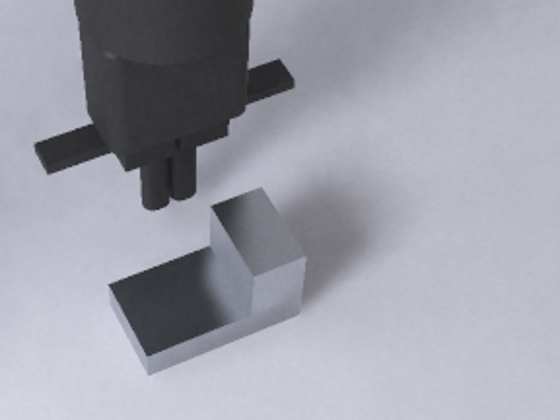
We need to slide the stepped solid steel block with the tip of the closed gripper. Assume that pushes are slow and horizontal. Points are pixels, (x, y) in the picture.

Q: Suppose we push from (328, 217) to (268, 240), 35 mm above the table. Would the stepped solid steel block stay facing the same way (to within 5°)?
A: Yes.

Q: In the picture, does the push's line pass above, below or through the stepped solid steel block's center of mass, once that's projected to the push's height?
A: Through it
